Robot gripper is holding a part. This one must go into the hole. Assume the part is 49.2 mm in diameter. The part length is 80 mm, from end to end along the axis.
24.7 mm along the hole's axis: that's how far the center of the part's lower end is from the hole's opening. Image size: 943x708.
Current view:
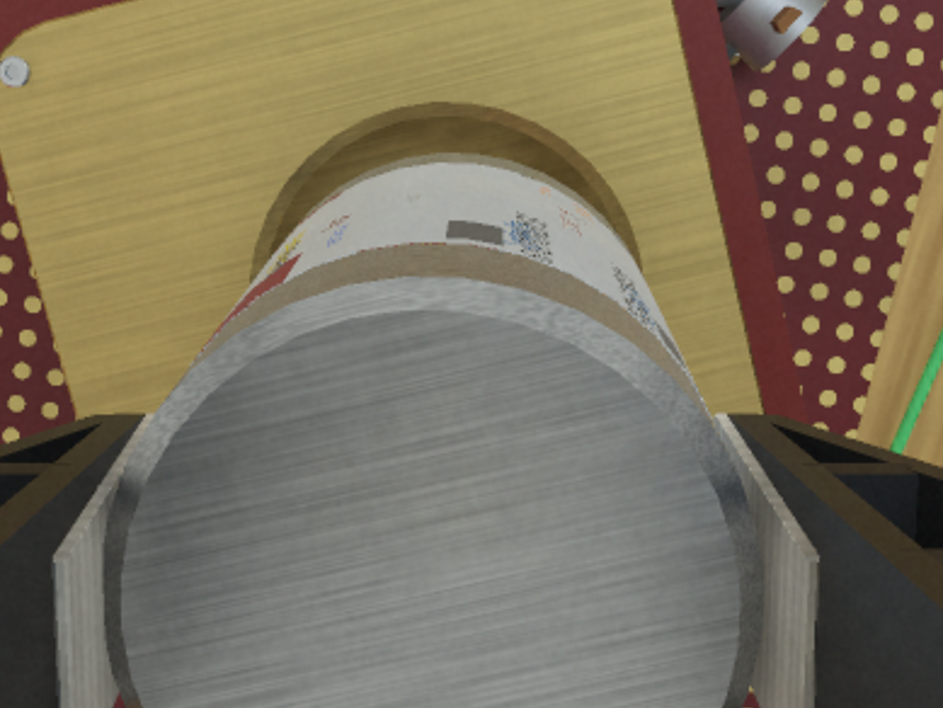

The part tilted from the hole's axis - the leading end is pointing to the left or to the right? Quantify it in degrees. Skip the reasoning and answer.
right, 1 deg

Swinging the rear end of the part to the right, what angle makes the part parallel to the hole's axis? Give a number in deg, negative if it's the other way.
+1

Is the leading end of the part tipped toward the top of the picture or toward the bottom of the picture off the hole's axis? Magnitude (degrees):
0 deg

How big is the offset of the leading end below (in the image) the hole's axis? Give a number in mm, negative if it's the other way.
+1.2

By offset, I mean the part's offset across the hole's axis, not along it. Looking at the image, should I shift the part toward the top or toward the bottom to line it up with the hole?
Shift it toward the top of the image.

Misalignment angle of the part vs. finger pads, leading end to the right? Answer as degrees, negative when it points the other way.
+2

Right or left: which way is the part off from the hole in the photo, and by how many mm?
Right, 1.2 mm

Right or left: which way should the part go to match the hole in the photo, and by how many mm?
Left, 1.2 mm

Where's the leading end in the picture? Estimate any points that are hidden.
(454, 350)

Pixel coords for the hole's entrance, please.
(446, 299)

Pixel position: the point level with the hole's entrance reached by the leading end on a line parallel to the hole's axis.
(455, 308)
